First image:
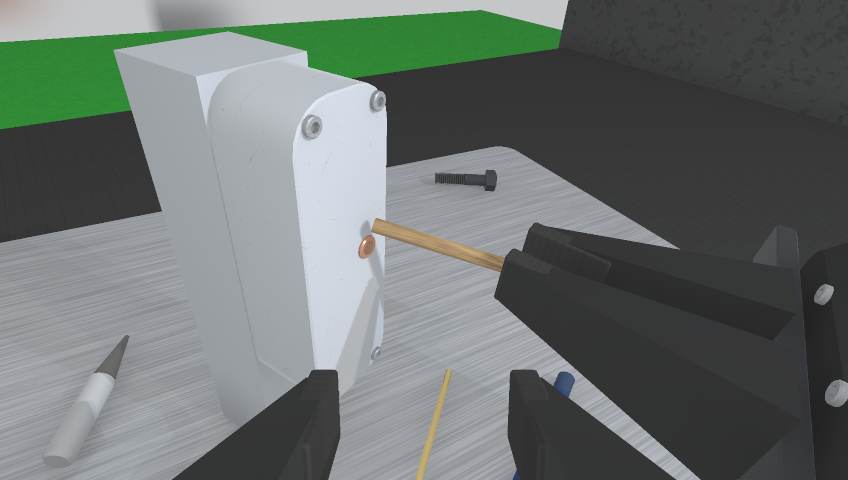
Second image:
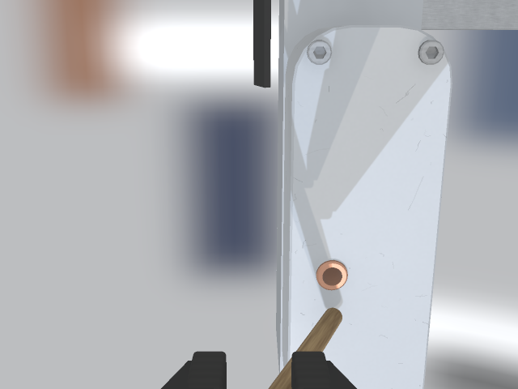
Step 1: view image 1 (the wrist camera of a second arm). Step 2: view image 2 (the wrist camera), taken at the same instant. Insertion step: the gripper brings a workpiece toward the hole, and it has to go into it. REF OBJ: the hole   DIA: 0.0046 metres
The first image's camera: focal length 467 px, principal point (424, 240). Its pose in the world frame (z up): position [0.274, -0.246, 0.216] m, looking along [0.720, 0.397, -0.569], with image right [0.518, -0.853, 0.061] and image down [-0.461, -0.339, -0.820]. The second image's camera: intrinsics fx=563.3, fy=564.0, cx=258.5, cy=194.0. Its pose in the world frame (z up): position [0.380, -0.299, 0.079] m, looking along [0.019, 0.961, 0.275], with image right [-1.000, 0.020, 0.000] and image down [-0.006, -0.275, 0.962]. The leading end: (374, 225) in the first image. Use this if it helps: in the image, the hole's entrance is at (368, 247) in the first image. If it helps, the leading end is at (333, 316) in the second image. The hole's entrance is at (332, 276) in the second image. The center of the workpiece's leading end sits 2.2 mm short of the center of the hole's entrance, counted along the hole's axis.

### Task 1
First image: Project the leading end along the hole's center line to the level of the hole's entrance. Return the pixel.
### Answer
(368, 222)

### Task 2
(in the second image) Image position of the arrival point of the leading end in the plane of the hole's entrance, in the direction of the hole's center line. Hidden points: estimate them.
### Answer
(332, 312)

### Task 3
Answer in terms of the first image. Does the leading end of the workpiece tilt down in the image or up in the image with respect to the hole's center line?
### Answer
Down

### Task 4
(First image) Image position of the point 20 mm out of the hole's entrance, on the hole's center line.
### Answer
(424, 273)

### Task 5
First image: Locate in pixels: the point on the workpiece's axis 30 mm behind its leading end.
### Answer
(474, 256)

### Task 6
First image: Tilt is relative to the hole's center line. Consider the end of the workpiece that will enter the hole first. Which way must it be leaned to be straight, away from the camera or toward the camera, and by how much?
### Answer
Away from the camera, 21°

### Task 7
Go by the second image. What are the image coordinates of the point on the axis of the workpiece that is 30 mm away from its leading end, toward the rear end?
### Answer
(298, 367)

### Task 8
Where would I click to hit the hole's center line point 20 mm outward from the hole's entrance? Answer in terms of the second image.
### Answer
(345, 318)

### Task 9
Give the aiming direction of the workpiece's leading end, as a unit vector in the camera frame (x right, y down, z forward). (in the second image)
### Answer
[0.34, -0.11, 0.94]

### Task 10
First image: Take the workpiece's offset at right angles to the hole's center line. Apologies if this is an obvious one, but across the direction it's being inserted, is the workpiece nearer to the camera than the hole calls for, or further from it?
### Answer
nearer

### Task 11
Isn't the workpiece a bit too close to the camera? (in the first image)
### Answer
Yes

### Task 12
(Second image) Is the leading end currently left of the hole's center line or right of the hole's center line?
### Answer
Left

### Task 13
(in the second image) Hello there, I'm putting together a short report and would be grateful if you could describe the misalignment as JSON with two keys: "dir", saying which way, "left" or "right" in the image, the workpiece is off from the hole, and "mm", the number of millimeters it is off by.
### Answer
{"dir": "left", "mm": 2.4}
